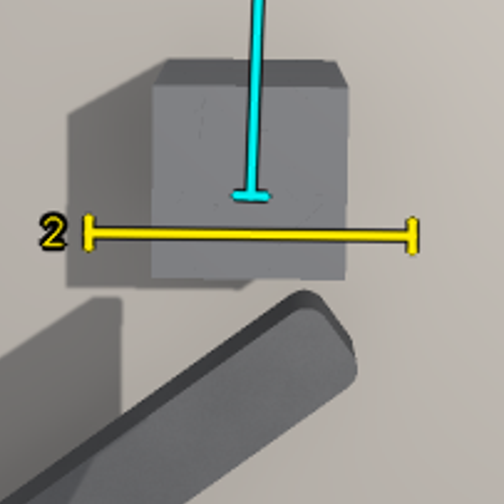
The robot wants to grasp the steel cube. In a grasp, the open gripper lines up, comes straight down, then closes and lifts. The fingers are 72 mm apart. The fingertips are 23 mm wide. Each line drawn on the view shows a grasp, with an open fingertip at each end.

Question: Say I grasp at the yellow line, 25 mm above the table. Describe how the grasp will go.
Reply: It's held firmly, and lifts cleanly.
